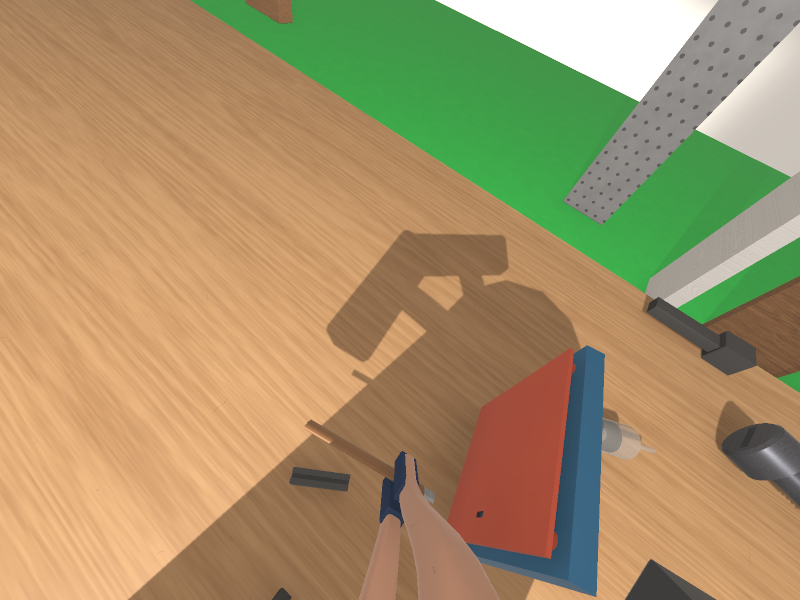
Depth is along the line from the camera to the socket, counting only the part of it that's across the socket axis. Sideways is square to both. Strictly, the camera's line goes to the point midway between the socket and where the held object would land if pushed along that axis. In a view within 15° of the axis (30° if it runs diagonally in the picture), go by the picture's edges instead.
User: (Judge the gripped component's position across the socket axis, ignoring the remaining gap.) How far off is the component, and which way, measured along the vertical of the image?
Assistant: 3.4 mm toward the bottom
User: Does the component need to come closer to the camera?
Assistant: No.
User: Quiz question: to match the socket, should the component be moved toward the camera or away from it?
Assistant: Away from it
